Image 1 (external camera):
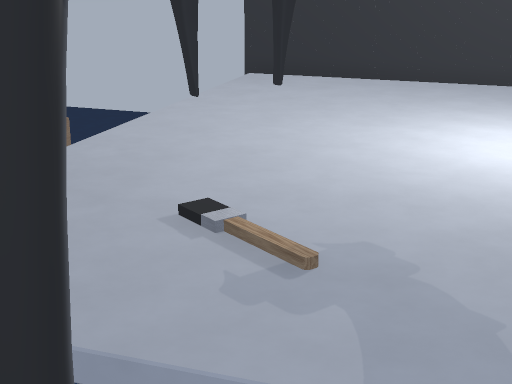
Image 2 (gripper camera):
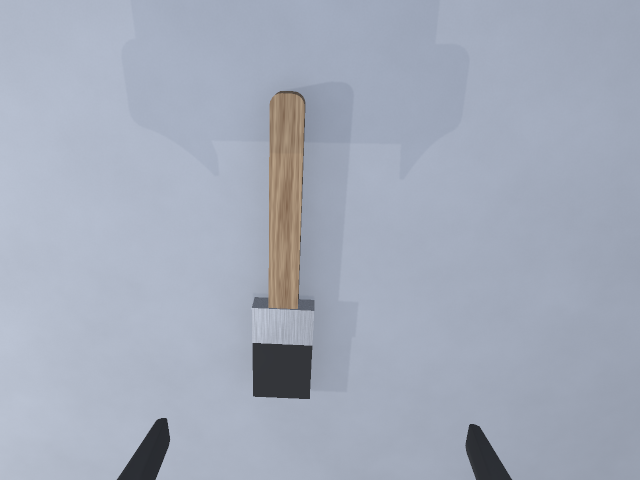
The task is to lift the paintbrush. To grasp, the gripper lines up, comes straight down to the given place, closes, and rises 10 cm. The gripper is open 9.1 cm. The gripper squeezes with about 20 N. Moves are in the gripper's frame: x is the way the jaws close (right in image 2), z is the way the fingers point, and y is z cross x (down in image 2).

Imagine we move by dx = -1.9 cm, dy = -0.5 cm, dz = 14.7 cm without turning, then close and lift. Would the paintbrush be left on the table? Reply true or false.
false

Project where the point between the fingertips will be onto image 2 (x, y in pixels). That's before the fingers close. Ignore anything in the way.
[290, 230]

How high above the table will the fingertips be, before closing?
0.3 cm

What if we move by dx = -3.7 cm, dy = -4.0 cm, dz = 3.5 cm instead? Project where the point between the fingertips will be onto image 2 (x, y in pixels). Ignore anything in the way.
[210, 262]

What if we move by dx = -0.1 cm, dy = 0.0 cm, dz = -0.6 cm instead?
[313, 447]

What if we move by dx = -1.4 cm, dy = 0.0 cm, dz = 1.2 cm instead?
[275, 401]

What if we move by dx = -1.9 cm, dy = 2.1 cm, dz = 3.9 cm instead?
[271, 396]

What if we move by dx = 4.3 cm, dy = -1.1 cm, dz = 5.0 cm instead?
[429, 313]

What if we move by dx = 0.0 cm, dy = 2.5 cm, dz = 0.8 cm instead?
[317, 467]

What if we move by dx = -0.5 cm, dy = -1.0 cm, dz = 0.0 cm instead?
[300, 406]

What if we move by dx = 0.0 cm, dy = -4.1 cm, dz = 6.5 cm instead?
[321, 227]
